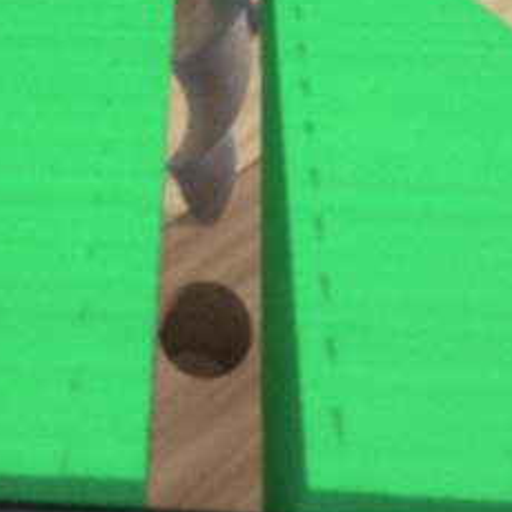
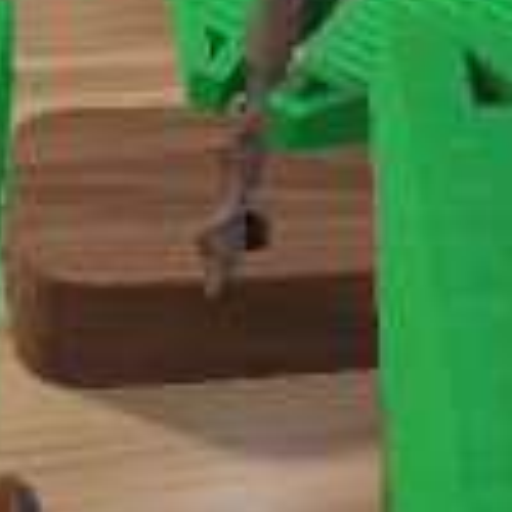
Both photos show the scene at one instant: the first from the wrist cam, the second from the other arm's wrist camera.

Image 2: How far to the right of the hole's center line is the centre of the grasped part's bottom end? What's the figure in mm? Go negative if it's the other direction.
-3.7

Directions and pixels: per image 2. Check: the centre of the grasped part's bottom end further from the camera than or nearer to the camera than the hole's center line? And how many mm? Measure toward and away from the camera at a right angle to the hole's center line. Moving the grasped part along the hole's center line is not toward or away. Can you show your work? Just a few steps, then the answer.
Image 2: lower end at [212, 280], hole at [247, 229]
Image 1: lower end at [197, 195], hole at [205, 328]
Let g be the gap along the axis, d the offset away from image 2's camera, and s the offset to the right in image 2
s ≈ -3.7 mm
In image 2 it looks -9.0 mm out along the axis: 0.72 g + 0.7 d + 0.01 s = -9.0
In image 1 it looks 12.4 mm out along the axis: 0.34 g - 0.81 d - 0.48 s = 12.4
Solving: g = 0.2 mm, d = -13.0 mm
=> Nearer, 13.0 mm

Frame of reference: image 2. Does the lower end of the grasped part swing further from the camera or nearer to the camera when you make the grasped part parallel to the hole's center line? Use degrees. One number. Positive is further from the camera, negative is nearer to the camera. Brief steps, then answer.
If it were straight, the grasped part would be seen about 44° from end-on
It's seen about 43° from end-on
Its tail end leans 44 - 43 = 1° nearer to the camera, so its lower end points further from the camera
=> -1

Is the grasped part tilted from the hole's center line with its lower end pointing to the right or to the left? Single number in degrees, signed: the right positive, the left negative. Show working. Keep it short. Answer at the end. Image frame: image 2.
Lower end at [212, 280]
50 mm back along its center line: [269, 35]
If it were straight, that would be at [261, 32]
The difference has a component of 7.7 px to the right
At about 7.29 px/mm, that's 7.7 / 7.29 = 1.1 mm
Its tail end leans asin(1.1 / 50) = 1° that way, so its lower end points to the left
=> -1
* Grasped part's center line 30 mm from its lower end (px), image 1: [212, 29]
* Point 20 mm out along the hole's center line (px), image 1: [222, 239]
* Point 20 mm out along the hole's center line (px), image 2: [266, 139]
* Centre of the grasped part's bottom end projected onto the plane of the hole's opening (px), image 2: [212, 281]
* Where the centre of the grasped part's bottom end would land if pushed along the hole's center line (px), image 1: [197, 196]
